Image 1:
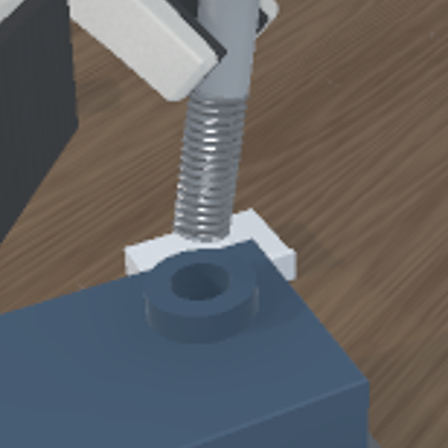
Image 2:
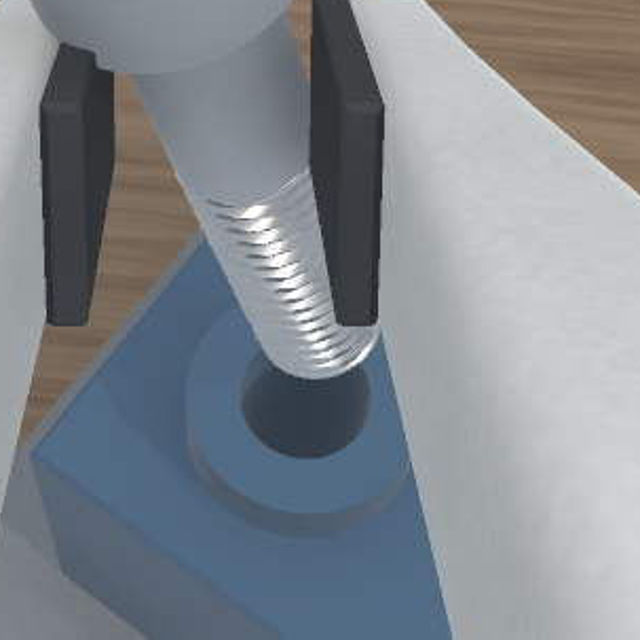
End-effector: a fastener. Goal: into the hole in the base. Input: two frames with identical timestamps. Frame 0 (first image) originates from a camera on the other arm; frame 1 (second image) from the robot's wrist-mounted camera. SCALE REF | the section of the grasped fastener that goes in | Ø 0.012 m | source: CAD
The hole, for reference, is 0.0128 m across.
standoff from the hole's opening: 13.8 mm
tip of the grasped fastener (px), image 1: [201, 230]
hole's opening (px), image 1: [200, 281]
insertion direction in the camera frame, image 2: [0.00, 0.56, 0.83]
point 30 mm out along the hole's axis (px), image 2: [323, 252]
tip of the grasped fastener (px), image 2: [319, 321]
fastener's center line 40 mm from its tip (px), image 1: [224, 43]
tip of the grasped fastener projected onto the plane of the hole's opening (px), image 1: [204, 285]
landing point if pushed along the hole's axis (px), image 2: [311, 381]
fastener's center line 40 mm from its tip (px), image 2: [215, 64]
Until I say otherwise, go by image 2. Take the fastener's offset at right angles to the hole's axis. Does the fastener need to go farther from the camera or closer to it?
Closer to the camera, by 1.6 mm.
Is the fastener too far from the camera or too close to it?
Too far from the camera, by 1.6 mm.
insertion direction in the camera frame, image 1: [-0.02, 0.89, 0.45]
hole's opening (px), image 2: [304, 395]
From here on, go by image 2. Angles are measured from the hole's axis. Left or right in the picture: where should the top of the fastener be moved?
Right
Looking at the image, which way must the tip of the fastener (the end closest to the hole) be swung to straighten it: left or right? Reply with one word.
left
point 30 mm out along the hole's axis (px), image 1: [193, 159]
